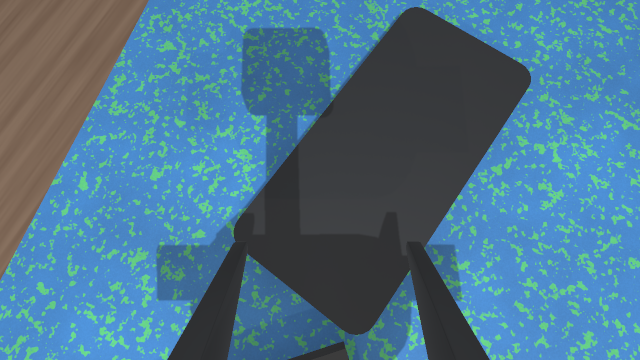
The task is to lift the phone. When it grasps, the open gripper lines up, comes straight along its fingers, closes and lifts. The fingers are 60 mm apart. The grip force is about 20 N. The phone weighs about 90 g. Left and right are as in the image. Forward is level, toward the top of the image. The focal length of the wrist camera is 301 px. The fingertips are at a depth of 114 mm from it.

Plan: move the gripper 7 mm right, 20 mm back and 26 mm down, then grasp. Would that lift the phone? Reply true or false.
false
